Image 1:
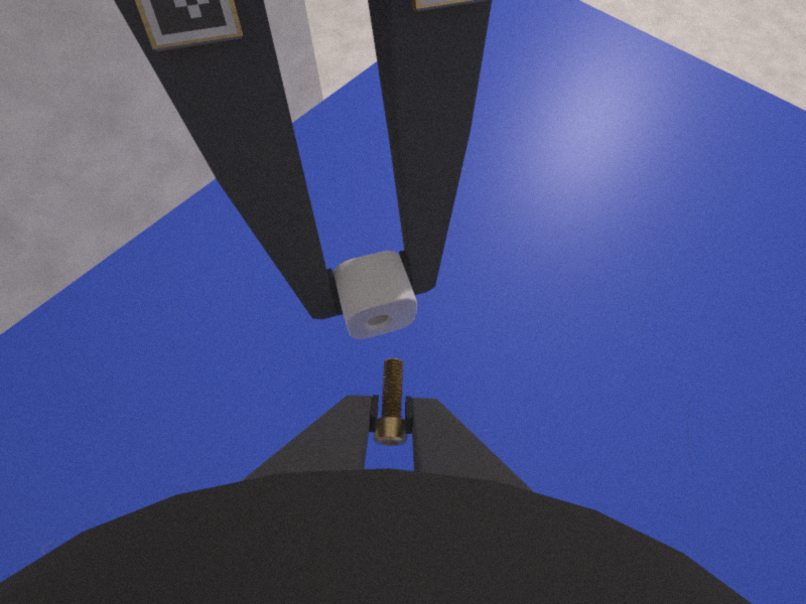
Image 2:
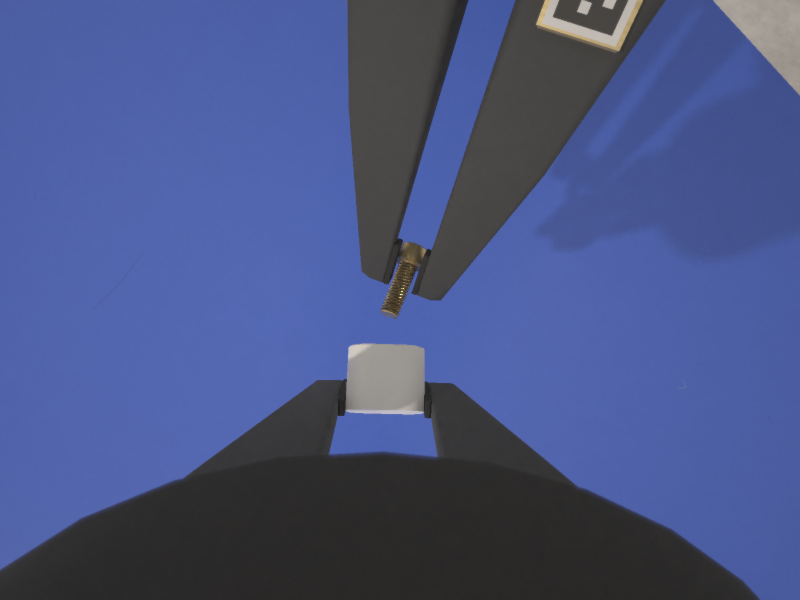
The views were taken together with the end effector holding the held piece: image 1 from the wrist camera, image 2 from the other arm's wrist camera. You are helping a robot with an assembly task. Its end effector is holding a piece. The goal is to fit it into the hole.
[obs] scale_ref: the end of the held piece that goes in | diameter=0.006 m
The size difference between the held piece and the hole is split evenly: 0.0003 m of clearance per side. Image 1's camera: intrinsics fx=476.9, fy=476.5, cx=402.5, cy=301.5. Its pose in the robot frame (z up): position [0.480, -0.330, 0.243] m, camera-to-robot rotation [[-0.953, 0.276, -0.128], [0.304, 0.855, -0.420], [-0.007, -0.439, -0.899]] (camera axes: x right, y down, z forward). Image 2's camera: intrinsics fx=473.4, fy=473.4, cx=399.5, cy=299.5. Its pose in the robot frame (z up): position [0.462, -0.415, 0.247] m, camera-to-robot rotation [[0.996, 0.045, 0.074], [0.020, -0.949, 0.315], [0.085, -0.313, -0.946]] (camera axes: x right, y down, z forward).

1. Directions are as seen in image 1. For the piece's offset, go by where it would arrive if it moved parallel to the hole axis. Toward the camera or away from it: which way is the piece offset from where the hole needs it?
Away
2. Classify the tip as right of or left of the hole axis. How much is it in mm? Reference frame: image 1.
Right, 0.7 mm
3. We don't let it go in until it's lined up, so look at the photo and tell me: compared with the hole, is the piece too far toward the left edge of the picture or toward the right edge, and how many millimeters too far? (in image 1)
Toward the right edge, 0.7 mm
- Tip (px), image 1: [393, 361]
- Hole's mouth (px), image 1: [378, 322]
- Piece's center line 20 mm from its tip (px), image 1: [390, 430]
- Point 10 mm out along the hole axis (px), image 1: [388, 352]
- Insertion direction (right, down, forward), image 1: [-0.30, -0.84, 0.45]
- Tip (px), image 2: [388, 314]
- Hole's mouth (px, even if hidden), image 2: [391, 351]
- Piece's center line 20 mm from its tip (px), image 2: [411, 257]
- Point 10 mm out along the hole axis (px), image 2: [392, 317]
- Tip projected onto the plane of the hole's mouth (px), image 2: [387, 353]
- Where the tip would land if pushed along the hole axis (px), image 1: [382, 327]
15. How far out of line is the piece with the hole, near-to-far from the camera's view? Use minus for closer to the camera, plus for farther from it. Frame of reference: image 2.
+4.0 mm
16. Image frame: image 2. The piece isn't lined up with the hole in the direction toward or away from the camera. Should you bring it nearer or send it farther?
Nearer
